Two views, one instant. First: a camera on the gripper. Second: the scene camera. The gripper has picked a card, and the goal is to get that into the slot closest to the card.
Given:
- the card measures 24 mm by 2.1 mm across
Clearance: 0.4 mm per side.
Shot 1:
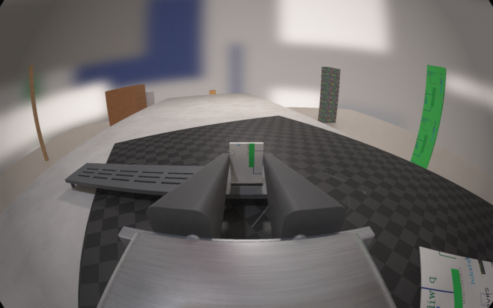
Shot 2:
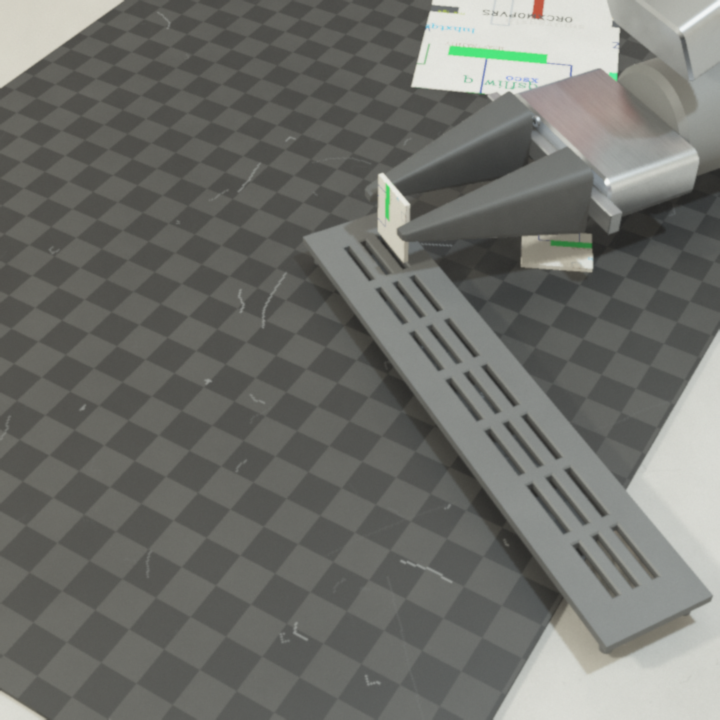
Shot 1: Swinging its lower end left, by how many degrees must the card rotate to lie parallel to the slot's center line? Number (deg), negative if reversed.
0

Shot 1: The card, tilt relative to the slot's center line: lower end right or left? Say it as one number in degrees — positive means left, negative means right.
0
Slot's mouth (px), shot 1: [246, 184]
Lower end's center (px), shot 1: [246, 181]
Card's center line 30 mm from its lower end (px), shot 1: [246, 145]
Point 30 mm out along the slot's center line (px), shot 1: [246, 149]
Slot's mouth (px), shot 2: [392, 250]
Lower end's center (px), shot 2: [392, 246]
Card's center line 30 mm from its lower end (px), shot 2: [393, 192]
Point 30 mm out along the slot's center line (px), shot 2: [393, 197]
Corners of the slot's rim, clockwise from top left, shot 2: [376, 235], [382, 233], [409, 266], [403, 268]
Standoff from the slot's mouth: 2.8 mm
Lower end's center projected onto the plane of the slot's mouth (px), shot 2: [392, 251]
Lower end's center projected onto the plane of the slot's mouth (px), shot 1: [246, 184]

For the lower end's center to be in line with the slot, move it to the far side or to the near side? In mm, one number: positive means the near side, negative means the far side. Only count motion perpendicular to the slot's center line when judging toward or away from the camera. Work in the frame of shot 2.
-0.2
